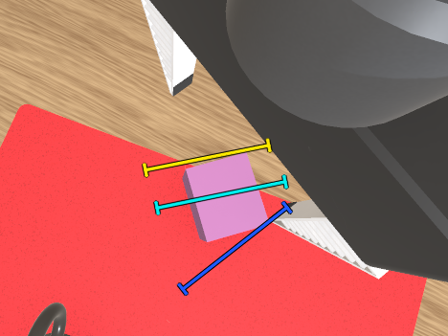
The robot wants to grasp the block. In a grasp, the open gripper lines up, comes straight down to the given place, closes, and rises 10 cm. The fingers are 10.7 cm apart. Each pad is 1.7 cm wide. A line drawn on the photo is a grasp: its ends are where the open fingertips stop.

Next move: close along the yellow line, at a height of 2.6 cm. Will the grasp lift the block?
No
